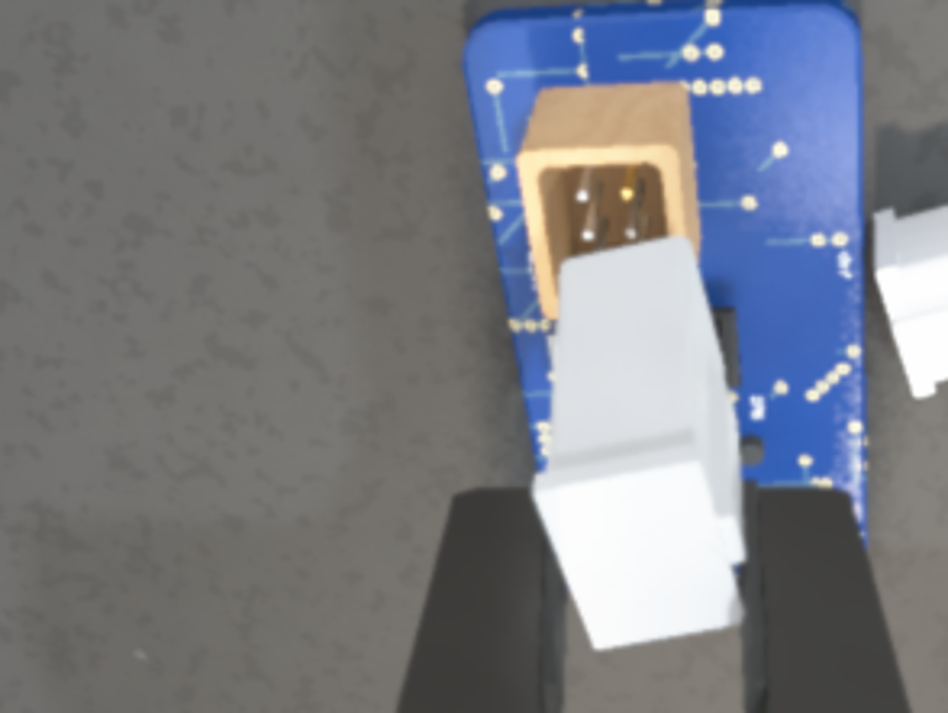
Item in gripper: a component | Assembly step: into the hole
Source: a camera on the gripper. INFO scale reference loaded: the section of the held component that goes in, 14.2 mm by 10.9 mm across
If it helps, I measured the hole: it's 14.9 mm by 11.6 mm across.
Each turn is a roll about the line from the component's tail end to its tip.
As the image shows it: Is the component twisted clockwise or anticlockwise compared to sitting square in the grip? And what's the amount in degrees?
anticlockwise, 14°
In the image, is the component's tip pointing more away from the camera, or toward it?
away
